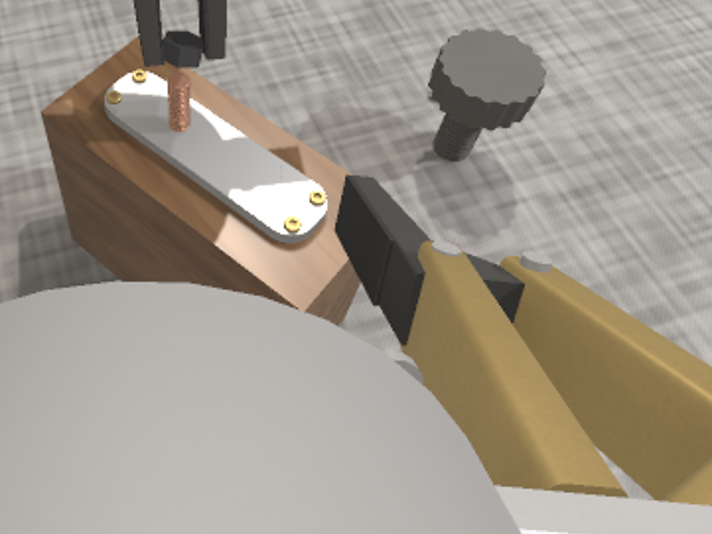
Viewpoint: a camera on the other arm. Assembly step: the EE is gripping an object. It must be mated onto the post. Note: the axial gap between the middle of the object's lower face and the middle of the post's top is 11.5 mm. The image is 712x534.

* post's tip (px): (179, 79)
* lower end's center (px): (180, 58)
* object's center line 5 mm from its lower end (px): (183, 44)
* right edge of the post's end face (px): (190, 79)
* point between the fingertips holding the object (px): (183, 56)
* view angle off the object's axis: 64 degrees
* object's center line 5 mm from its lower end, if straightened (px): (180, 47)
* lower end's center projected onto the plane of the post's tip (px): (180, 82)

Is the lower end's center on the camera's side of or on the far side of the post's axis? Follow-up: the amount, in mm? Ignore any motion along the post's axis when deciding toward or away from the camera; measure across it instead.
camera's side, 1.2 mm

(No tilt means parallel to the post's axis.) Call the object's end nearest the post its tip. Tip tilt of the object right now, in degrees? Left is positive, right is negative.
+11°

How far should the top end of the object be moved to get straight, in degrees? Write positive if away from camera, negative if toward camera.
-20°

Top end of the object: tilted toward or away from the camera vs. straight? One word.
away
